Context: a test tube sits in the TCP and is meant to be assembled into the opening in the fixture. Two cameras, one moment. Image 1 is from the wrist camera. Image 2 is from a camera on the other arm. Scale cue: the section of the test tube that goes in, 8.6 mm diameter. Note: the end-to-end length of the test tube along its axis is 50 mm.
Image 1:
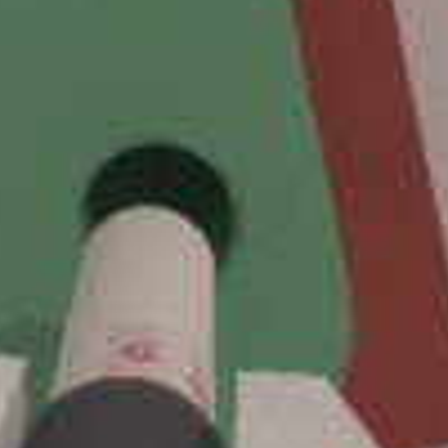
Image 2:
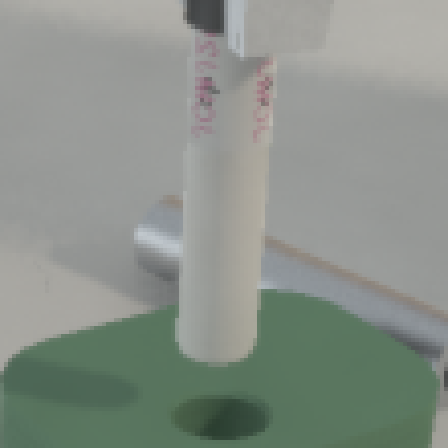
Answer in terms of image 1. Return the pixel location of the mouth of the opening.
(157, 223)
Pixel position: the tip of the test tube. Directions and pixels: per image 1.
(147, 269)
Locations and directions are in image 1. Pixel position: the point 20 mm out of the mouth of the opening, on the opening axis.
(147, 309)
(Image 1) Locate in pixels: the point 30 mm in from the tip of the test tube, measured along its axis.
(129, 433)
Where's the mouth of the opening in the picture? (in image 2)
(219, 413)
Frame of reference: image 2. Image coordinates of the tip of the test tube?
(215, 347)
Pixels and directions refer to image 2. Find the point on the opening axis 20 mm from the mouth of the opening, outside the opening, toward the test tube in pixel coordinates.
(230, 249)
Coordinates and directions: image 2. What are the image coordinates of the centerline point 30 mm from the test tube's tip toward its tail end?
(231, 83)
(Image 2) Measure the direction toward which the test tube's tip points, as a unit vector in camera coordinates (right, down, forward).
[0.00, 0.81, 0.59]
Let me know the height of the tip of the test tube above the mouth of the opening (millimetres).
8.3 mm
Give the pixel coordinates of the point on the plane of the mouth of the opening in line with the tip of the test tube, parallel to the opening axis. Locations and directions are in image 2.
(211, 413)
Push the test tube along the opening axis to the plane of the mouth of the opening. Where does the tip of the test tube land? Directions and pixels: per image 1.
(151, 236)
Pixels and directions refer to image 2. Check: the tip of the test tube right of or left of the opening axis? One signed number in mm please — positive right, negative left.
-1.0
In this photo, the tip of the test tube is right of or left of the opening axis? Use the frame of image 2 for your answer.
Left
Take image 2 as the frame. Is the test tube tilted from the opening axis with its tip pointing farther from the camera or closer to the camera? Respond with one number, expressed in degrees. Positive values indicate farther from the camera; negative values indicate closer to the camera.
0
